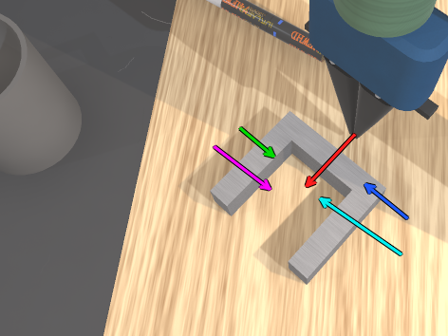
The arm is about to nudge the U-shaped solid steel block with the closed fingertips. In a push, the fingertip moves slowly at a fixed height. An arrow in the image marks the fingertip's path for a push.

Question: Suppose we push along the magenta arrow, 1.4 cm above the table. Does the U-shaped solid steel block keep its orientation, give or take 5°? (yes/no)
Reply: no
